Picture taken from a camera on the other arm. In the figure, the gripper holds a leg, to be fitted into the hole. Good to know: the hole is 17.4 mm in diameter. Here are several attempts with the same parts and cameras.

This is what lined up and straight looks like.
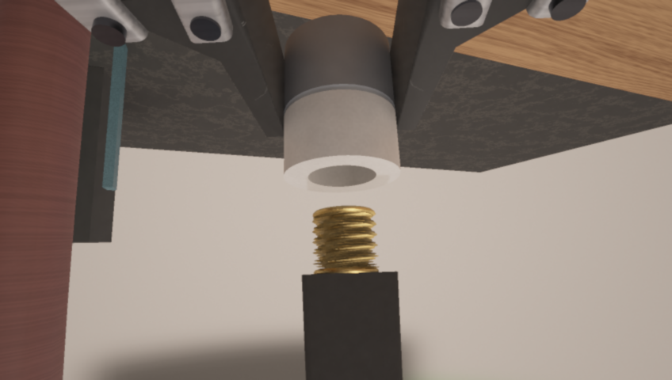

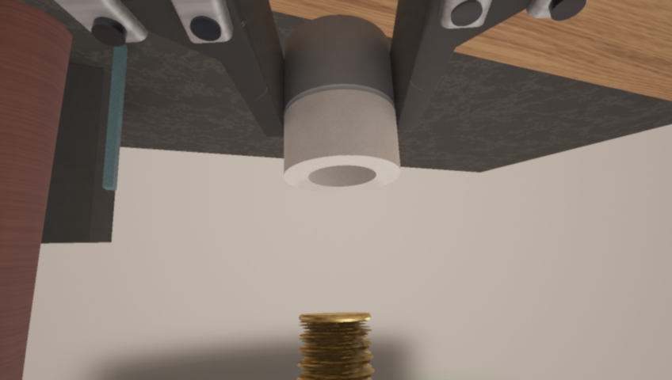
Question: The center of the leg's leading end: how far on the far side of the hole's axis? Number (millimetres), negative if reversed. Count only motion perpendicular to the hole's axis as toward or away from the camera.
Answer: -5
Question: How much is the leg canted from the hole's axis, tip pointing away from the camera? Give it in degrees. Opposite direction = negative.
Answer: 1.9
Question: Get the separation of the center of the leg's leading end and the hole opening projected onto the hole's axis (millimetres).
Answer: 32 mm

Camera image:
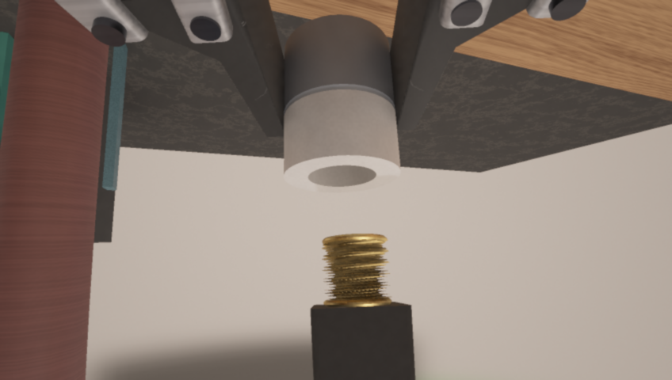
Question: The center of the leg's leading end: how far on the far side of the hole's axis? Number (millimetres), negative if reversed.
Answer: -1
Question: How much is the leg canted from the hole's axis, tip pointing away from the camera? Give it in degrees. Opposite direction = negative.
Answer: 0.0
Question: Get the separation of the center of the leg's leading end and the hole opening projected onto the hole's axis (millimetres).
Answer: 16 mm

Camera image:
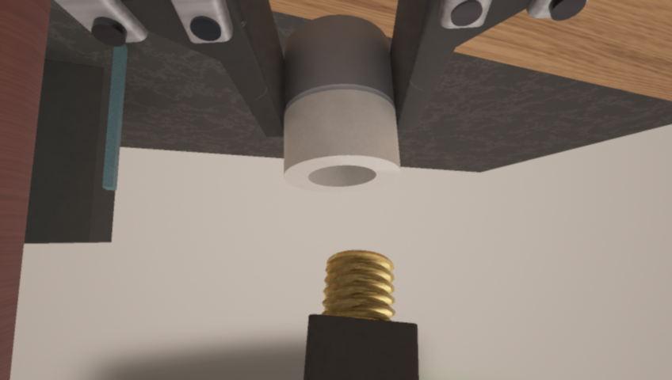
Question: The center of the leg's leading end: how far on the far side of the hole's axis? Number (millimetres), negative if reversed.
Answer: -2
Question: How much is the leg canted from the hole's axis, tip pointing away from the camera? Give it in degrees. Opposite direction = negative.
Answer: 19.5
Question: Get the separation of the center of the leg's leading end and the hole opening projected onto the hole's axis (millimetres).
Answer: 22 mm

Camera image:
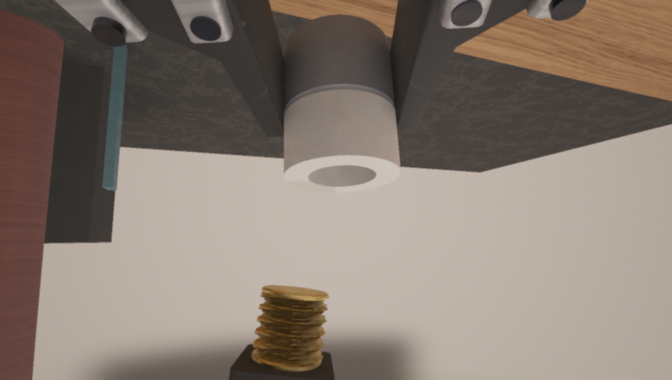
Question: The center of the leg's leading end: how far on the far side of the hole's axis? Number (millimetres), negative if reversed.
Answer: -1
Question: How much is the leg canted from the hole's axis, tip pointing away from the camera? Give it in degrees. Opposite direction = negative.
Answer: -5.0
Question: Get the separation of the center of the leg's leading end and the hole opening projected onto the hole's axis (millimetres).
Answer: 27 mm

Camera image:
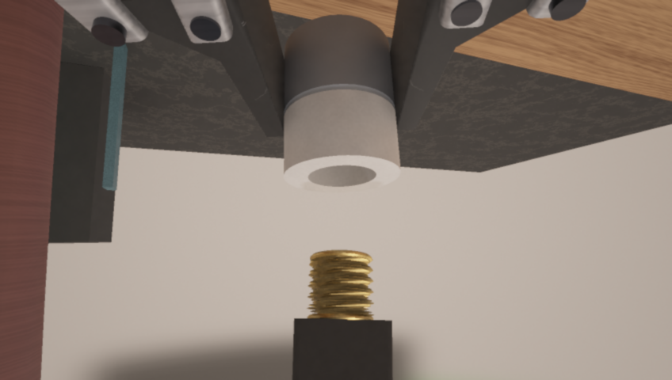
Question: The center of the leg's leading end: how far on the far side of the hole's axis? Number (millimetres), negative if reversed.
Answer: 3
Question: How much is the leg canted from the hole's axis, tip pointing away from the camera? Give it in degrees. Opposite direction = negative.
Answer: 7.6
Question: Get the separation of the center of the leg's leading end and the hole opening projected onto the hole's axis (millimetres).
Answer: 20 mm

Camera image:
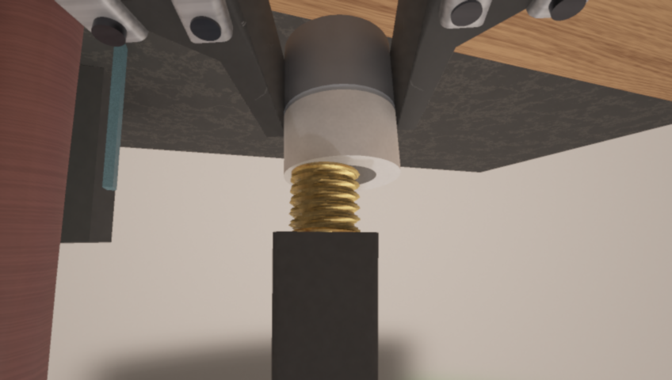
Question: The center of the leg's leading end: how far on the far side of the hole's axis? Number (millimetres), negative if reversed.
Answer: -9
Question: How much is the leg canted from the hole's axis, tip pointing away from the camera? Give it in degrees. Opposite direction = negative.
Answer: -1.1
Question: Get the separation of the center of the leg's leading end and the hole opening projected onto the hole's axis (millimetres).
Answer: 2 mm

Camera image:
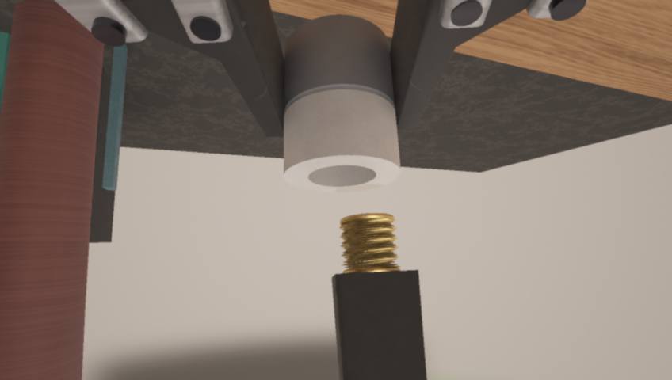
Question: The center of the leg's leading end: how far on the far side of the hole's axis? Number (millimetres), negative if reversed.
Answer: 12
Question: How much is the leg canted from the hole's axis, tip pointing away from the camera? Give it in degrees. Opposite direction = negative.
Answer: 0.6
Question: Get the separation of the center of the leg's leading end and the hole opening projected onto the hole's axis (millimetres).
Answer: 9 mm
